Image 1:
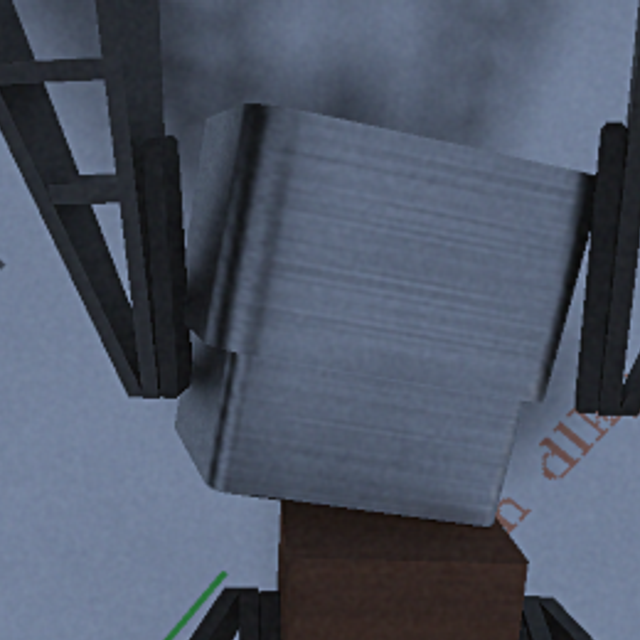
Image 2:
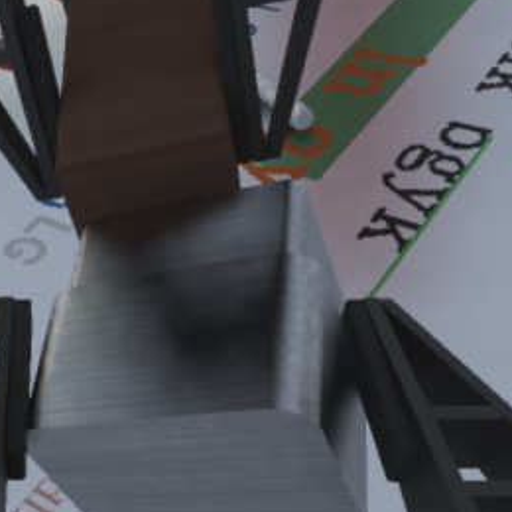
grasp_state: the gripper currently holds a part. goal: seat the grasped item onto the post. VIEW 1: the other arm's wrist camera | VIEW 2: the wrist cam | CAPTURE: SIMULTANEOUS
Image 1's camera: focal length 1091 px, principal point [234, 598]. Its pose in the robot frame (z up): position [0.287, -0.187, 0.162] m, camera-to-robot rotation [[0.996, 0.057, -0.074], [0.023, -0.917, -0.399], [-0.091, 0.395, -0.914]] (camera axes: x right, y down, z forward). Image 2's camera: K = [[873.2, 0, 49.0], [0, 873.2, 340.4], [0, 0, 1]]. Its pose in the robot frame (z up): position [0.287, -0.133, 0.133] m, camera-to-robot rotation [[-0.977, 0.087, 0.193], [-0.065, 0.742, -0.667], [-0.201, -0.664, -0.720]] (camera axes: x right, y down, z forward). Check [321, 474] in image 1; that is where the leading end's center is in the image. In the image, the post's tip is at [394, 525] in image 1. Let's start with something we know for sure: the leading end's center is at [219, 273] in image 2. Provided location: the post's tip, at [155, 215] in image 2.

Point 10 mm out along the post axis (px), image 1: [402, 426]
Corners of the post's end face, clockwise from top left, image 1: [280, 493], [482, 499], [531, 564], [287, 557]
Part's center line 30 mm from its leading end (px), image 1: [382, 182]
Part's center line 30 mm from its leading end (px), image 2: [198, 466]
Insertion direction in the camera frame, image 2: [0.06, -0.77, 0.63]
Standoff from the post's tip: 2 mm
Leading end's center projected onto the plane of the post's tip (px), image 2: [218, 260]
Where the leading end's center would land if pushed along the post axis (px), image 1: [319, 496]
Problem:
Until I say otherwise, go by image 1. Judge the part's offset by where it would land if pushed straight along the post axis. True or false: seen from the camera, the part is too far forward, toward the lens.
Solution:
False
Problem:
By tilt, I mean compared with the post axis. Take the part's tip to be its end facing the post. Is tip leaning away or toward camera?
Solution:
toward
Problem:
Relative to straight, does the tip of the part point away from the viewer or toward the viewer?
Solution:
toward
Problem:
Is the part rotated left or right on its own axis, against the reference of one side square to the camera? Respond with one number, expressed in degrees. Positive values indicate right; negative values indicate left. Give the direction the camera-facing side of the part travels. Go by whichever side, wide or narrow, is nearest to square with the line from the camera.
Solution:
16
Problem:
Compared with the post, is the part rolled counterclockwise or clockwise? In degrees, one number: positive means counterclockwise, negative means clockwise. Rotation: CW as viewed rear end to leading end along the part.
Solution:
10
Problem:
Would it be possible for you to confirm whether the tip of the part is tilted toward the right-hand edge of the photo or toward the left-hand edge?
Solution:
It is tilted toward the left-hand edge.
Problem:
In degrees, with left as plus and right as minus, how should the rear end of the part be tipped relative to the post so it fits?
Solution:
+8°
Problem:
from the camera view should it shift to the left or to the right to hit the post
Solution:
to the right
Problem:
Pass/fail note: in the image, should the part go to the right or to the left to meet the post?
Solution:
To the right
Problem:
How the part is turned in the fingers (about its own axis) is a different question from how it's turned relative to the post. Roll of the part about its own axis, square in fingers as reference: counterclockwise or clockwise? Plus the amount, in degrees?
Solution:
Counterclockwise, 26°
